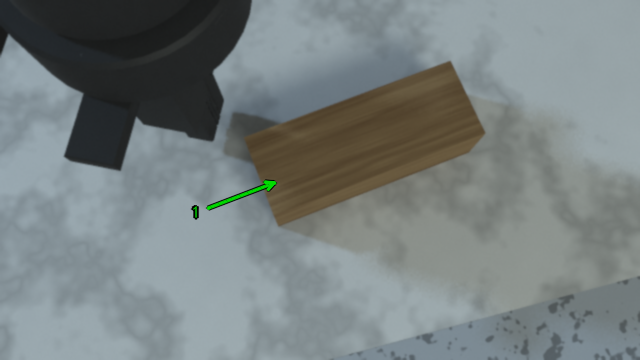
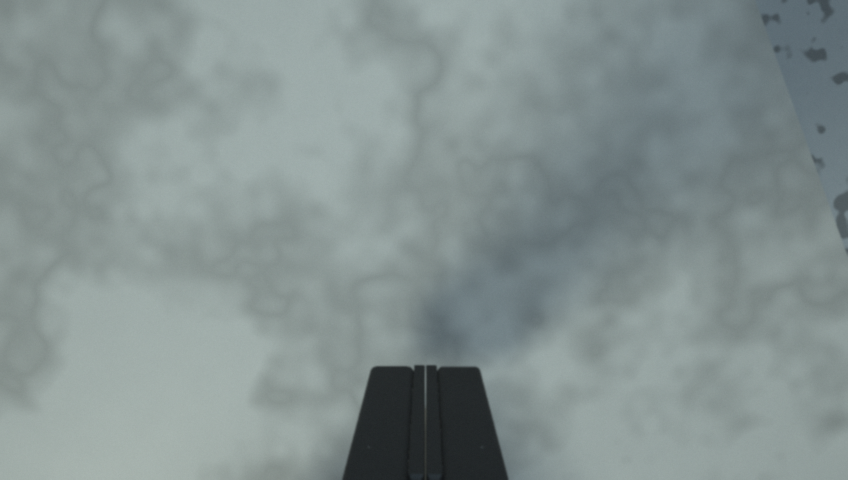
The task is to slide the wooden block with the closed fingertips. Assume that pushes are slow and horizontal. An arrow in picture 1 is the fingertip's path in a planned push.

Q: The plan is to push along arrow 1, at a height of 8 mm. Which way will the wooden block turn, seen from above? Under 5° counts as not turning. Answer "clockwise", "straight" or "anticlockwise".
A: straight

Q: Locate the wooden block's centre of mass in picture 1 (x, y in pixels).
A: (362, 145)
